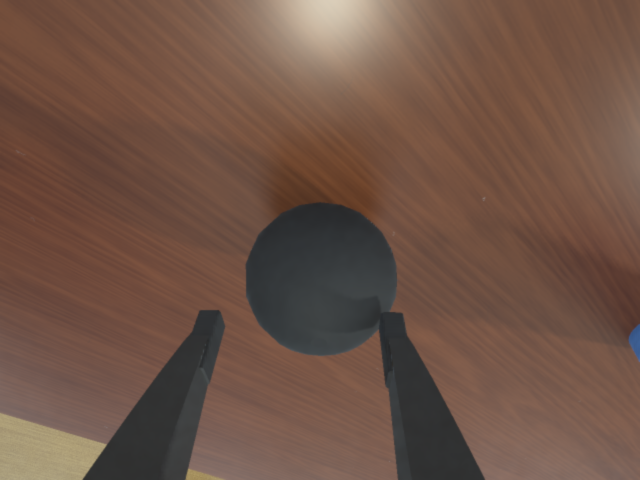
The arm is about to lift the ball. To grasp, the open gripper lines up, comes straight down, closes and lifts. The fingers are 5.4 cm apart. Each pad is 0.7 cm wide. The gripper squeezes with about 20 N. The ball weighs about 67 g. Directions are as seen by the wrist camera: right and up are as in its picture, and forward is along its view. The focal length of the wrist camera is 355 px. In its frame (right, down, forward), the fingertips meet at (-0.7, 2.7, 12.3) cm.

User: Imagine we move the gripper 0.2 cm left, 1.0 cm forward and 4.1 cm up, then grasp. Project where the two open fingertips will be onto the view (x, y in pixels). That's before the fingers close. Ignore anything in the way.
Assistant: (226, 203) and (370, 204)

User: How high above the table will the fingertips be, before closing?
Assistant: 1.9 cm

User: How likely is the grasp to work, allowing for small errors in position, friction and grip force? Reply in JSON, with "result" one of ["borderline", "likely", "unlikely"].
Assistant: {"result": "unlikely"}

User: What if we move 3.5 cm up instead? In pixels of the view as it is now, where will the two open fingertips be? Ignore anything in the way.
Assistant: (223, 217) and (379, 218)

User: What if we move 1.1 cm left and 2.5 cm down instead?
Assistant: (192, 391) and (348, 394)

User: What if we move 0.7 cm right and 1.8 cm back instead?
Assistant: (231, 331) and (414, 334)

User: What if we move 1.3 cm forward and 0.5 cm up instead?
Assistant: (232, 298) and (373, 300)

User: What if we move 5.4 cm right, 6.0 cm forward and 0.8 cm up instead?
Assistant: (359, 277) and (465, 278)

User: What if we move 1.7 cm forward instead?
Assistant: (235, 308) and (372, 310)
